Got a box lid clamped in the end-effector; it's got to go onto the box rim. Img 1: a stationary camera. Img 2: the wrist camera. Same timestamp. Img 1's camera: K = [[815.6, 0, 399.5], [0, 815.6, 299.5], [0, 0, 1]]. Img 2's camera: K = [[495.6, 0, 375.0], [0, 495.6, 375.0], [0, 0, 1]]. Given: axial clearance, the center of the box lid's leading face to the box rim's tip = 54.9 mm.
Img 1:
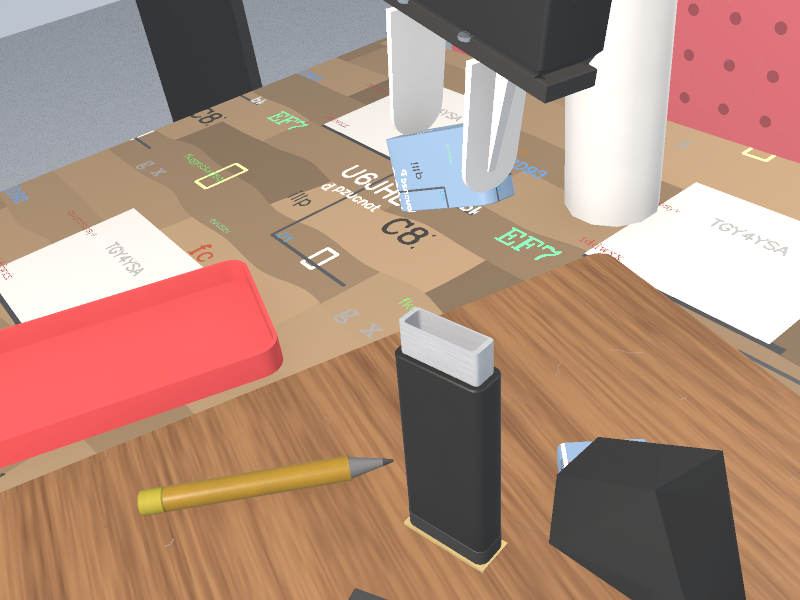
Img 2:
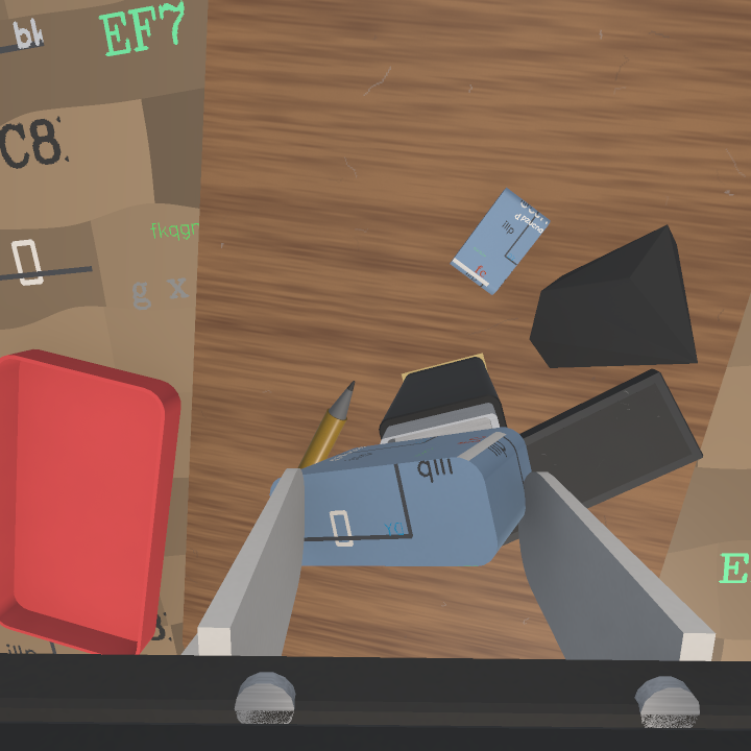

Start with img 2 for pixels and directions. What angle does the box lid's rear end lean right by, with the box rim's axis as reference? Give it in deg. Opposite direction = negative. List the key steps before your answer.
Leading end at (430, 476)
20 mm back along its center line: (390, 503)
If it were straight, that would be at (426, 514)
The difference has a component of 37.3 px left
At about 5.14 px/mm, that's 37.3 / 5.14 = 7.3 mm
Its rear end leans asin(7.3 / 20) = 21° that way, so its leading end points right
So: -21
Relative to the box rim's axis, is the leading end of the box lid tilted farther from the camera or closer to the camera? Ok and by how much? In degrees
Farther, 2 deg
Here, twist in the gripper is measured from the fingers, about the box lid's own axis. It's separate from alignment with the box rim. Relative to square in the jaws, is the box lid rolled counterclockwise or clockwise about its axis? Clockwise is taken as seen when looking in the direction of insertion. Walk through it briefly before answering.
Across its leading end, its midline runs from (422, 438) to (438, 515)
Square in the fingers, that would run from (431, 438) to (429, 514)
So it's rolled about 15° counterclockwise
So: Counterclockwise
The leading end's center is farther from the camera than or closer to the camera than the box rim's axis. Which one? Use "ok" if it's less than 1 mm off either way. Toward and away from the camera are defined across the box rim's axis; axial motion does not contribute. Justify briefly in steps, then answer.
Img 2: leading end at (430, 476), box rim at (440, 443)
Img 1: leading end at (456, 202), box rim at (445, 329)
Let g be the gap along the axis, d the offset away from img 2's camera, and s the offset to the right in img 2
s ≈ -1.9 mm
In img 2 it looks 7.8 mm out along the axis: 0.3 g + 0.95 d + 0.02 s = 7.8
In img 1 it looks 47.7 mm out along the axis: 0.8 g - 0.3 d - 0.51 s = 47.7
Solving: g = 55.0 mm, d = -9.1 mm
So: Closer
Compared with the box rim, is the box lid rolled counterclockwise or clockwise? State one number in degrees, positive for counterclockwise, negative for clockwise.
-1
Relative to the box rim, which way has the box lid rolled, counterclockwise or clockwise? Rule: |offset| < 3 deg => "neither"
neither
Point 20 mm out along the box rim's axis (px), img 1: (443, 289)
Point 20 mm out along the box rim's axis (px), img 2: (439, 463)
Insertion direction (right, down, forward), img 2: [0.15, -0.16, 0.97]
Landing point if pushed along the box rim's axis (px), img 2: (437, 418)
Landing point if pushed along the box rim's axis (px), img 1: (460, 320)
